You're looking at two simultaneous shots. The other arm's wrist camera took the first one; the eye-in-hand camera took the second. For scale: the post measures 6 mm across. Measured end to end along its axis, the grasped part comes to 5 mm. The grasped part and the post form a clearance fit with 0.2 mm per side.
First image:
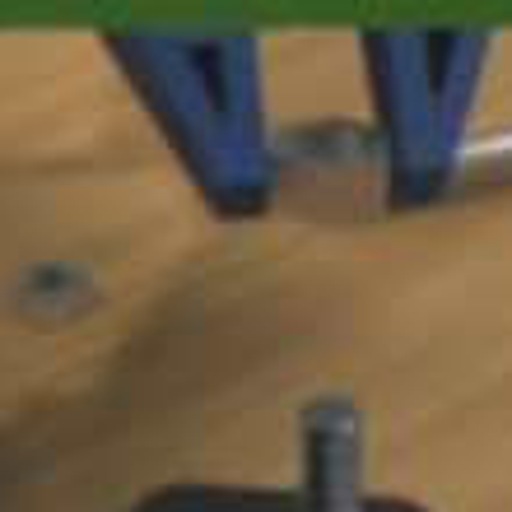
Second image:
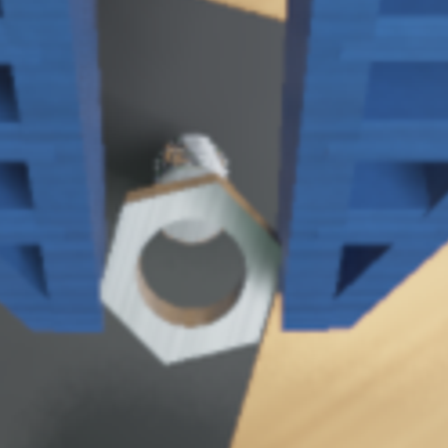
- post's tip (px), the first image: (330, 411)
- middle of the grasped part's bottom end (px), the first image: (330, 201)
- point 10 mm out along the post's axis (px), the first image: (330, 314)
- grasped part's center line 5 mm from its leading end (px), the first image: (330, 142)
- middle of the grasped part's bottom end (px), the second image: (191, 257)
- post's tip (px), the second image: (191, 204)
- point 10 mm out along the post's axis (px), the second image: (191, 228)
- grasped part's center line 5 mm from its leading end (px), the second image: (191, 273)
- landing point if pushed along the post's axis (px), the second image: (191, 204)
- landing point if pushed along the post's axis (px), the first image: (330, 411)
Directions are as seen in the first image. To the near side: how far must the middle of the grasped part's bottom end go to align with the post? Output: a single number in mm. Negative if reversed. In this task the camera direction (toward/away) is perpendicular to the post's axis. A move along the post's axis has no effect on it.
0
